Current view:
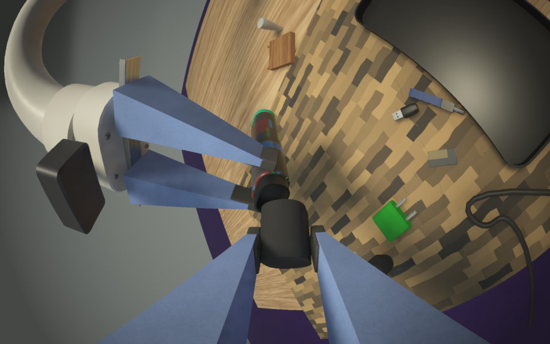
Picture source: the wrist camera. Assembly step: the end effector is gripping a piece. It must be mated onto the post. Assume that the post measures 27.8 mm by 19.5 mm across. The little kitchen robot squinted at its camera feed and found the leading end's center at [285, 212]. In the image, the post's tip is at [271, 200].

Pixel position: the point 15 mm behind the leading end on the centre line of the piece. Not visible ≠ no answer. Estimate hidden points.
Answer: [286, 237]
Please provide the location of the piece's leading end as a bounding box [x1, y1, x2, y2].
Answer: [261, 198, 307, 223]
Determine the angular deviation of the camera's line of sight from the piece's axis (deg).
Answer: 64.7 degrees
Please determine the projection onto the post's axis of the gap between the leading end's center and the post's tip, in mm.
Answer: 13 mm
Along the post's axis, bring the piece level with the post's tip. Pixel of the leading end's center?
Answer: [282, 196]
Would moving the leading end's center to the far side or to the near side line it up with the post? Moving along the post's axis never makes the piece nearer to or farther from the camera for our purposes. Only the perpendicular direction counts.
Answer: far side
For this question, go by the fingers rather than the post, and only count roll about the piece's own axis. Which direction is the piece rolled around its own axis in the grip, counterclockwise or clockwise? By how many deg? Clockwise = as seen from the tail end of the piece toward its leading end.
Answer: counterclockwise, 13.2 degrees
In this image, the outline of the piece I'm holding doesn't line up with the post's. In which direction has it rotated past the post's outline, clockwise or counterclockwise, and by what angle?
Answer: Counterclockwise, 35.5°.
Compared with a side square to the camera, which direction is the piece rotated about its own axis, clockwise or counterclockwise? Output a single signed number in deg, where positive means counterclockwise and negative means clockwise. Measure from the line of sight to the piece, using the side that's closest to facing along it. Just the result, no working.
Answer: +13.2
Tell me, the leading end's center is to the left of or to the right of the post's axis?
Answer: right
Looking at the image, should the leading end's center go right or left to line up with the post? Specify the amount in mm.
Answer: left, 7 mm
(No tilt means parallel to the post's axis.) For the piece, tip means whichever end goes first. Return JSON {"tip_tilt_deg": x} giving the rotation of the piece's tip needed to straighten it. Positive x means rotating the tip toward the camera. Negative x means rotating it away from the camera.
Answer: {"tip_tilt_deg": -14.0}
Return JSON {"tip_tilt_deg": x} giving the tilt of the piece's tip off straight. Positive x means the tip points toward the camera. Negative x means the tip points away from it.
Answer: {"tip_tilt_deg": 14.0}
